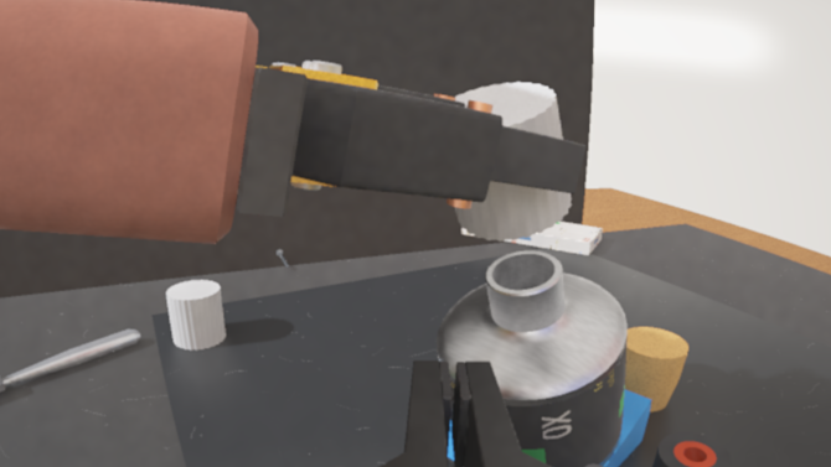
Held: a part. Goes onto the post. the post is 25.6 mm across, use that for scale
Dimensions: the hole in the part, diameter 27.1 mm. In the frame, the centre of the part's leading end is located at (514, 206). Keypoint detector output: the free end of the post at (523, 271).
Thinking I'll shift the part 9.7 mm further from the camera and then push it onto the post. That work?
Not yet. Tilt the part's back end 2° to the right and 4° further from the camera, pivoting on its leading end. Then make that move, and slide it straight on.

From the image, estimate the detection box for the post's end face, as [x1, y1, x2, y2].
[486, 250, 560, 293]

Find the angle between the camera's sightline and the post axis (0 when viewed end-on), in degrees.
56

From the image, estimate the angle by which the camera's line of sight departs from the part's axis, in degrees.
59

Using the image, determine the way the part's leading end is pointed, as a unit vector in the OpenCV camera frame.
[0.26, 0.79, 0.56]

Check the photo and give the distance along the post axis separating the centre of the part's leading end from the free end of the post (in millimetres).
28.8

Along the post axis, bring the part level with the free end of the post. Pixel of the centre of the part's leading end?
(525, 288)

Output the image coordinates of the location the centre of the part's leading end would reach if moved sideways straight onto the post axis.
(512, 192)
